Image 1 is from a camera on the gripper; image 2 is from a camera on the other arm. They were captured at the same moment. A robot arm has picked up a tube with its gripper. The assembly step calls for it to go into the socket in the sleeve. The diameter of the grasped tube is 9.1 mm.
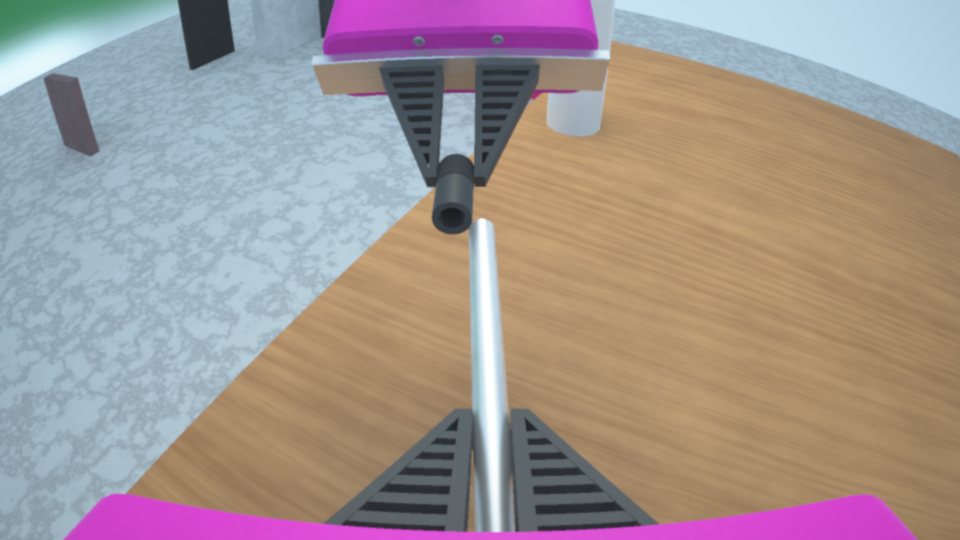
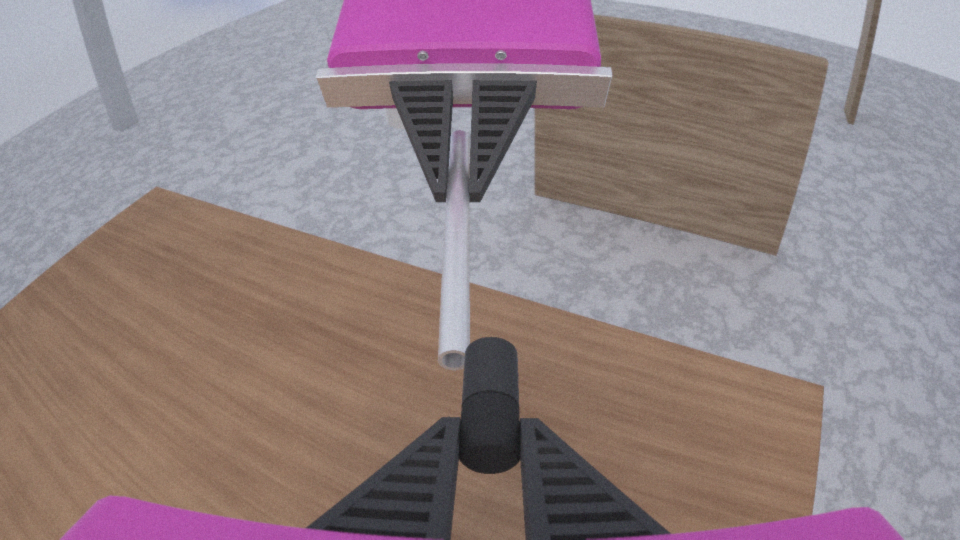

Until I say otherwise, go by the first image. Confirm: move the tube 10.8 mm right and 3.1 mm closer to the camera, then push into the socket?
No. That move goes the wrong way. Swing the tube's rear end 2.0 degrees left and 4.2 degrees farther from the camera, pivoting on its tip. Move the tube 10.8 mm left and 3.1 mm closer to the camera. Then guide it straight in.
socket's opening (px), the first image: (451, 218)
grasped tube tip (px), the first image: (481, 229)
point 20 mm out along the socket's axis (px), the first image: (448, 255)
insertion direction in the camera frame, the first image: [0.01, -0.68, 0.74]
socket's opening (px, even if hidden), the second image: (491, 355)
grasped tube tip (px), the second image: (453, 360)
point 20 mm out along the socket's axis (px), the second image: (491, 307)
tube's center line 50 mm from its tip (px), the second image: (456, 248)
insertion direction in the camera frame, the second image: [-0.02, 0.61, -0.79]
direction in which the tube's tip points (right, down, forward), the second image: [0.02, 0.66, -0.75]
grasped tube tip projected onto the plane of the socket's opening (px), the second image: (453, 364)
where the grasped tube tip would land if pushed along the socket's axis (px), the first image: (481, 227)

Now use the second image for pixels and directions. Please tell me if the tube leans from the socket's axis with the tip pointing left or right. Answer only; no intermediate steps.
right
